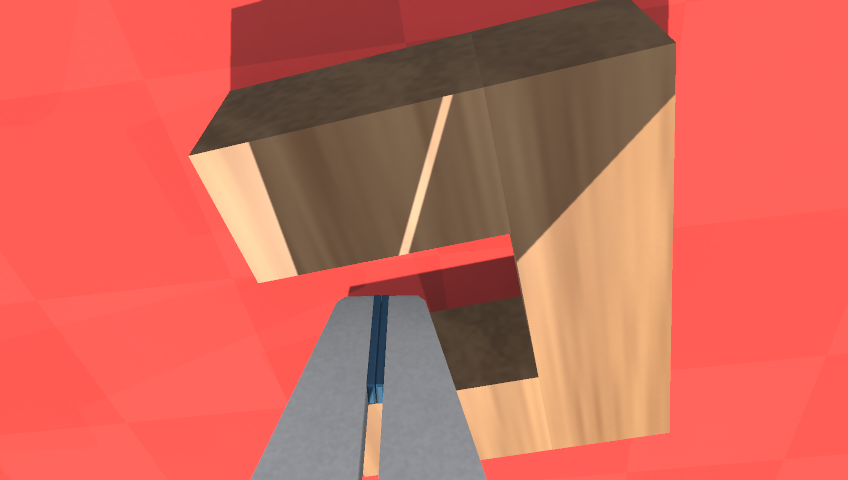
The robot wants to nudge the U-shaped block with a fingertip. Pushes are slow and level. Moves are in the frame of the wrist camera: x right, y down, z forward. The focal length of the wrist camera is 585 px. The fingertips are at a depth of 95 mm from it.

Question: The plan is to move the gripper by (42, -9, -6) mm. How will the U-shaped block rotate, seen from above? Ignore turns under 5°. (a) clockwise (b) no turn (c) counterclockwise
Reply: b

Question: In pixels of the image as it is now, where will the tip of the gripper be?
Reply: (655, 248)

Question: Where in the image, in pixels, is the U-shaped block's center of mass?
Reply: (494, 274)

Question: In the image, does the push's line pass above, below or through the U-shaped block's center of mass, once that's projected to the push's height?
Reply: Through it
